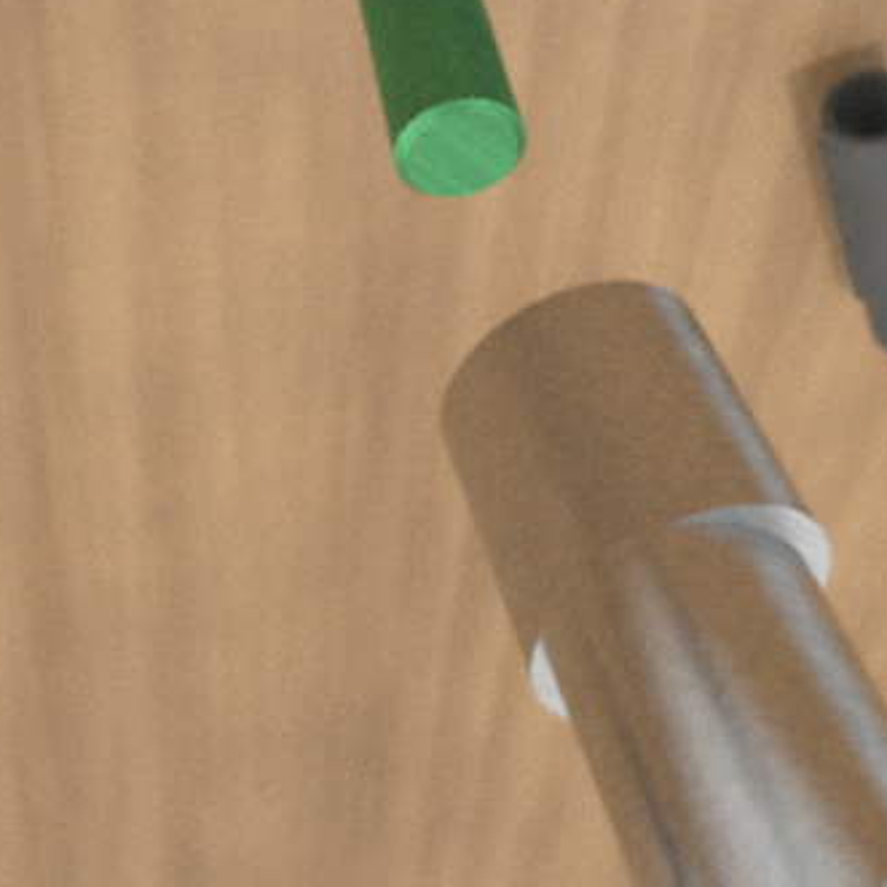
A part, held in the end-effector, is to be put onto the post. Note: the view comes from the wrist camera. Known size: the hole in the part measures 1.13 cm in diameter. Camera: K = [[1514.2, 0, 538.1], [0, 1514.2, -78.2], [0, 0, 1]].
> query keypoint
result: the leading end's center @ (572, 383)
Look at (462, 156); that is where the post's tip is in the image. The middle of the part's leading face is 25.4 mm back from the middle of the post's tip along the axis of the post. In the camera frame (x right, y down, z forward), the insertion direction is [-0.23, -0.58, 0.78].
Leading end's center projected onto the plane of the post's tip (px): (494, 123)
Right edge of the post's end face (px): (517, 140)
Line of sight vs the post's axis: 46°

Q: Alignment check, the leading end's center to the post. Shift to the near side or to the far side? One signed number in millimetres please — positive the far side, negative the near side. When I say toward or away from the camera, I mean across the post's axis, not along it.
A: 2.6
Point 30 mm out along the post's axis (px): (549, 478)
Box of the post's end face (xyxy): [405, 113, 518, 197]

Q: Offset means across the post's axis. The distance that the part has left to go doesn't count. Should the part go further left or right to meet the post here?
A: left

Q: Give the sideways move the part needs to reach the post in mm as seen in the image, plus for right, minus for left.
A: -3.2 mm
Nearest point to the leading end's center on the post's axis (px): (533, 419)

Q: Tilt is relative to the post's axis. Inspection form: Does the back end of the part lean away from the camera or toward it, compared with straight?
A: The back end leans 3° toward the camera.

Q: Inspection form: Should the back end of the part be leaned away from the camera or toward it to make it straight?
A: The back end should be leaned 3° away from the camera.
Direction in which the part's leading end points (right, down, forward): [-0.34, -0.51, 0.79]
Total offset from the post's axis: 4.1 mm
